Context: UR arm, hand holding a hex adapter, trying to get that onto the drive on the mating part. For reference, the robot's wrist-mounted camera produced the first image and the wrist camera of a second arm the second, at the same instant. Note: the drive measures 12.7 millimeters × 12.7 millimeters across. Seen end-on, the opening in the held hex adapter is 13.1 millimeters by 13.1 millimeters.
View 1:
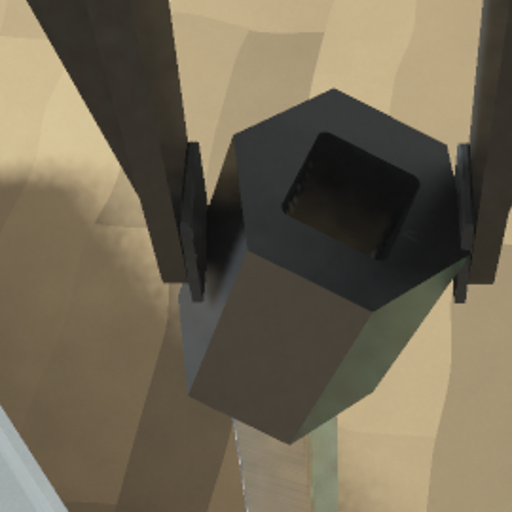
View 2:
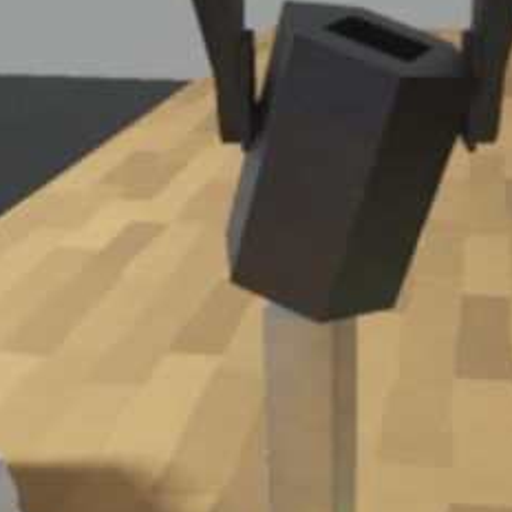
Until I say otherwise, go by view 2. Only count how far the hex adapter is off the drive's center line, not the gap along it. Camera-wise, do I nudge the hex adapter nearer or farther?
farther
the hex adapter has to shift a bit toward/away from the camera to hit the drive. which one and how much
away, 3.5 mm
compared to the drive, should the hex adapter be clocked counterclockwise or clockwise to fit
counterclockwise
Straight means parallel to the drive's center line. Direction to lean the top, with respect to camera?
Away from the camera.
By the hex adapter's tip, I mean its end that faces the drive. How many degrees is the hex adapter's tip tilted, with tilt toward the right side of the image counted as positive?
-15.9°
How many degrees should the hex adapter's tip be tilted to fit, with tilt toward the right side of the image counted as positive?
15.9°
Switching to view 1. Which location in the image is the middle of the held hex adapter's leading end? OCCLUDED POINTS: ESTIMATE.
(275, 345)
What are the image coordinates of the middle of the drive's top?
(281, 351)
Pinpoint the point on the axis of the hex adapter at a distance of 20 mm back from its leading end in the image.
(312, 274)
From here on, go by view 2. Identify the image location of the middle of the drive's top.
(310, 301)
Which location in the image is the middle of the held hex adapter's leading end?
(307, 271)
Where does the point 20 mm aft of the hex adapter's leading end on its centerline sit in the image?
(342, 157)
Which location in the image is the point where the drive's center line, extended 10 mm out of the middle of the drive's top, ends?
(310, 244)
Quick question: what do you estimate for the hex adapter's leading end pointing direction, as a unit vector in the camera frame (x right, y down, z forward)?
[-0.28, 0.83, 0.48]
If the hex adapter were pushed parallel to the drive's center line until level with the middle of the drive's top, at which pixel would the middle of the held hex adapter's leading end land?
(308, 311)
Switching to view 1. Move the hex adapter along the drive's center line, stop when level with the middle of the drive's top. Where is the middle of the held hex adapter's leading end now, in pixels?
(278, 372)
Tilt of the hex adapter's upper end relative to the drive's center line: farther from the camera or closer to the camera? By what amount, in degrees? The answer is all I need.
7.9 degrees closer
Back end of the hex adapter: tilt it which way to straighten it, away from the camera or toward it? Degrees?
Away from the camera, 7.9°
